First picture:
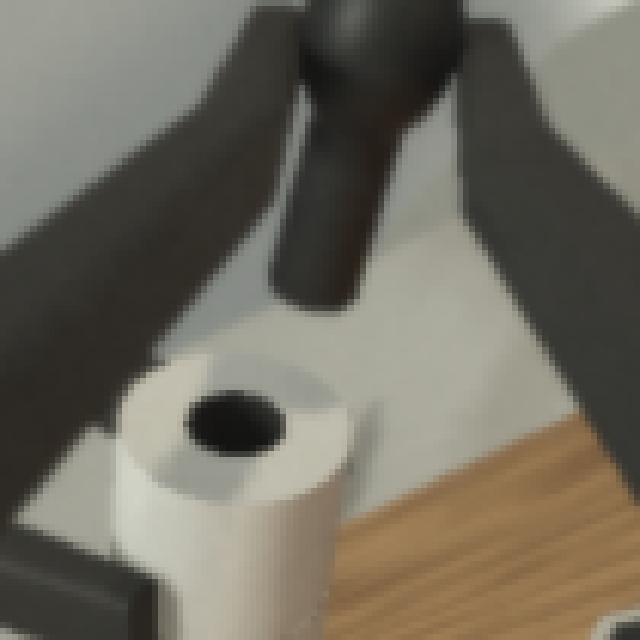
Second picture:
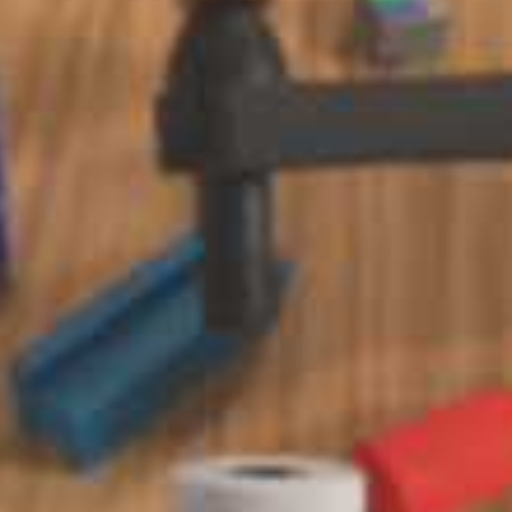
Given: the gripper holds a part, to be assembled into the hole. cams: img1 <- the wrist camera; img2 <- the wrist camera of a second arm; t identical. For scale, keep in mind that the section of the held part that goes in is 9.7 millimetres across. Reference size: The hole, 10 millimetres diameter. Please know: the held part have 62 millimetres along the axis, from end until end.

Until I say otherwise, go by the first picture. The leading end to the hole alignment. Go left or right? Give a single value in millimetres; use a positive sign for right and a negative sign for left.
-6.3

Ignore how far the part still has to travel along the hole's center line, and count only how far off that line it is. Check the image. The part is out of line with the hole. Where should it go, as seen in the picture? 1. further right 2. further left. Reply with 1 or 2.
2

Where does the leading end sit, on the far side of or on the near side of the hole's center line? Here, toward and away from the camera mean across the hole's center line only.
far side

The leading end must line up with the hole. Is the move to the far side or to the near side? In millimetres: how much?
near side, 1.1 mm

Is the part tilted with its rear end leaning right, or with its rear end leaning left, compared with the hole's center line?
right

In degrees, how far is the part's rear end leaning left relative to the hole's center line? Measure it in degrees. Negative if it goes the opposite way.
-7
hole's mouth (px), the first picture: (236, 423)
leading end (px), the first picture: (312, 286)
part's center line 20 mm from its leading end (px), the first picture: (358, 121)
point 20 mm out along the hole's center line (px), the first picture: (252, 266)
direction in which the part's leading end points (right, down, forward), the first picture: [-0.25, 0.88, 0.40]
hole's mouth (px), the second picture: (266, 471)
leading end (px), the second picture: (239, 330)
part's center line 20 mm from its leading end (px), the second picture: (231, 171)
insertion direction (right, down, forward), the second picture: [-0.02, 0.97, 0.22]
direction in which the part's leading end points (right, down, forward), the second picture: [0.04, 0.99, 0.12]
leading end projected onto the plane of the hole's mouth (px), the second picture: (237, 465)
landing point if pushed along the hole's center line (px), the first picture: (295, 422)
